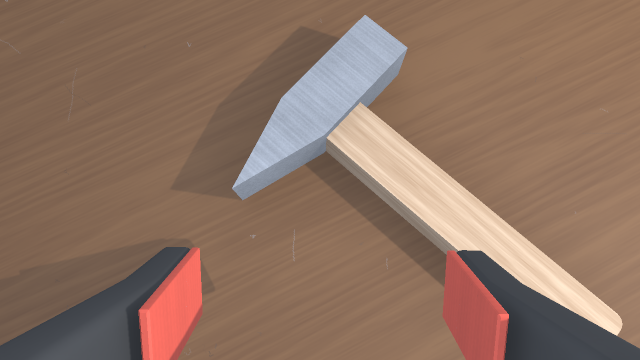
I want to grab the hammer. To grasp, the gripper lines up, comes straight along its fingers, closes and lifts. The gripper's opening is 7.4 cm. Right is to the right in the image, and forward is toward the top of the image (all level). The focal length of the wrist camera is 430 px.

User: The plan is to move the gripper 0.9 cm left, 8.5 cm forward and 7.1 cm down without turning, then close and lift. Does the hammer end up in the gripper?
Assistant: No.
